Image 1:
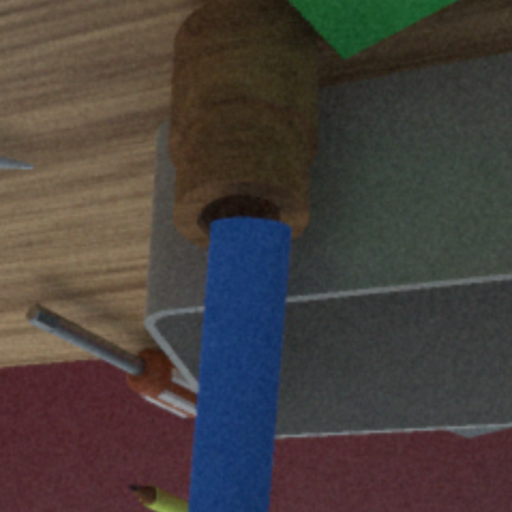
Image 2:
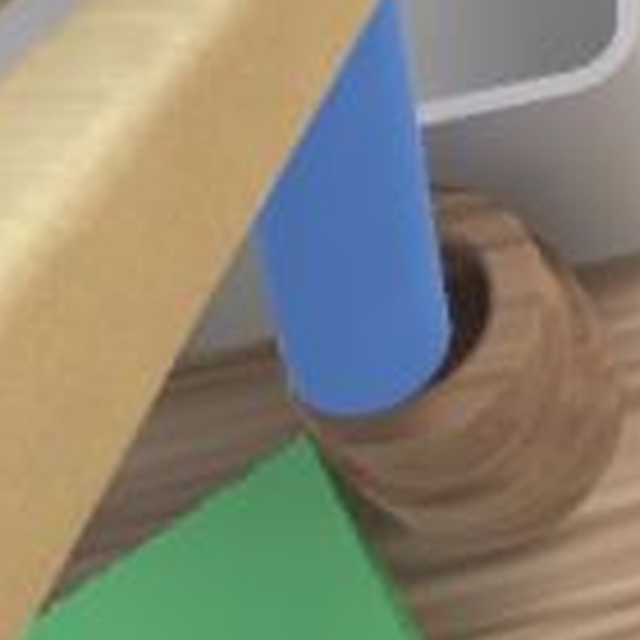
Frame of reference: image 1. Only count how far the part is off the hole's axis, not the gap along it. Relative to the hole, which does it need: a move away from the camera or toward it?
away
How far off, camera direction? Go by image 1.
4.8 mm too close to the camera.
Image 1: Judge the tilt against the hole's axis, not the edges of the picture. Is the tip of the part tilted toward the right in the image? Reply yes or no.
yes
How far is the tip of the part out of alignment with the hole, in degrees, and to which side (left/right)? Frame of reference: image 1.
3 degrees, right
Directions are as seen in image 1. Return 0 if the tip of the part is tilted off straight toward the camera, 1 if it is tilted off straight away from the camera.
0
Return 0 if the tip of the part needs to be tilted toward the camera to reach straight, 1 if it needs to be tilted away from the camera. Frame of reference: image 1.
1
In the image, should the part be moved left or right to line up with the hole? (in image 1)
Left
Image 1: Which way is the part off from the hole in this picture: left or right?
right
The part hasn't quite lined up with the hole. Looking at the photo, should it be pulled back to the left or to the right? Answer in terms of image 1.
It should be pulled back to the left.
